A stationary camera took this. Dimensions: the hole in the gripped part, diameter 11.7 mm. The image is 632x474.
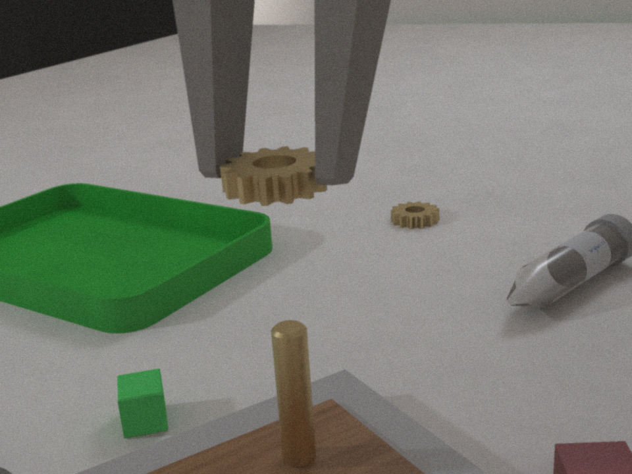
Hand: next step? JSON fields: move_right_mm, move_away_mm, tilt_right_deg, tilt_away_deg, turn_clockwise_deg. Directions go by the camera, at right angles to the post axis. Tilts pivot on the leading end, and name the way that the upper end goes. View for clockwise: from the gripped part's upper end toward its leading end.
{"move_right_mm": 0.1, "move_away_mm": -0.1, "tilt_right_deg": 0, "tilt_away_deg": 1, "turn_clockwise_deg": 0}

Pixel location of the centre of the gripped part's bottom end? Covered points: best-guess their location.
(276, 187)

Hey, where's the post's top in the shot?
(288, 326)

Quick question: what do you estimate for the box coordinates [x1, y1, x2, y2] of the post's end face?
[274, 320, 303, 333]

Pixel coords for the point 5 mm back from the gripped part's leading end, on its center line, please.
(274, 169)

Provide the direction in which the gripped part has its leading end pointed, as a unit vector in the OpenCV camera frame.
[0.07, 0.92, 0.38]

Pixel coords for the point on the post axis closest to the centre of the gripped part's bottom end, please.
(277, 187)

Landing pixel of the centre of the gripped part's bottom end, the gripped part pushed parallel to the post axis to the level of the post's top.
(288, 326)
